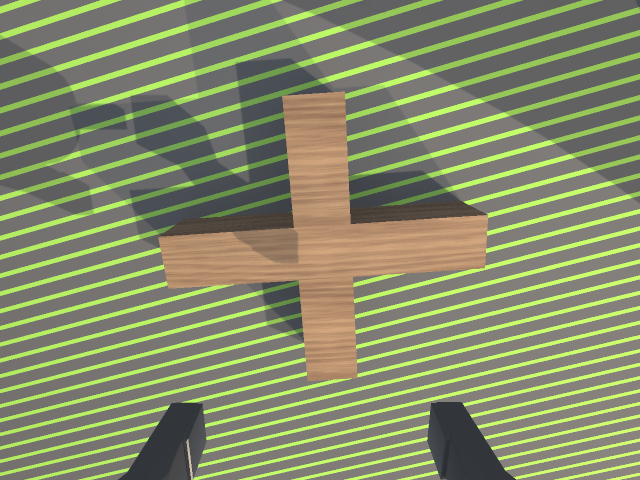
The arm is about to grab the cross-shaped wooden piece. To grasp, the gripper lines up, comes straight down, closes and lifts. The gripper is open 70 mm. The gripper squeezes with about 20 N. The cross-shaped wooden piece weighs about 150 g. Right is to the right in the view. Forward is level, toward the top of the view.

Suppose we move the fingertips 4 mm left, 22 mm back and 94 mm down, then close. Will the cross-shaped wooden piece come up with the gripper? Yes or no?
Yes
